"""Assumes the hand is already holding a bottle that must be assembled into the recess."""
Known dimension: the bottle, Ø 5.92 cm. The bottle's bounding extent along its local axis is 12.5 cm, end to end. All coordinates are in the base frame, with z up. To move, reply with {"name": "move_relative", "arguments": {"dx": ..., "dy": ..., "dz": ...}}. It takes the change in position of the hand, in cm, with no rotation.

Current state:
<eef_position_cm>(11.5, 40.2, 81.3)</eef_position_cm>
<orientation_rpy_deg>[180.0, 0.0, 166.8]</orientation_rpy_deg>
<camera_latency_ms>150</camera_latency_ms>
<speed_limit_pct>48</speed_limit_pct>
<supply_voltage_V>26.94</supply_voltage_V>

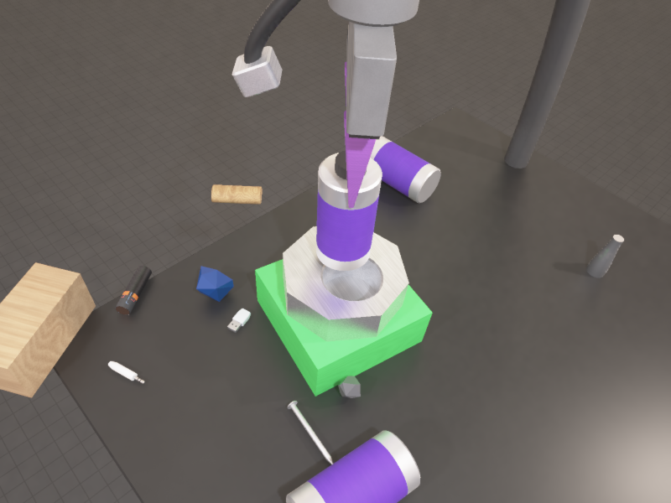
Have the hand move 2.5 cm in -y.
{"name": "move_relative", "arguments": {"dx": 0.0, "dy": -2.5, "dz": 0.0}}
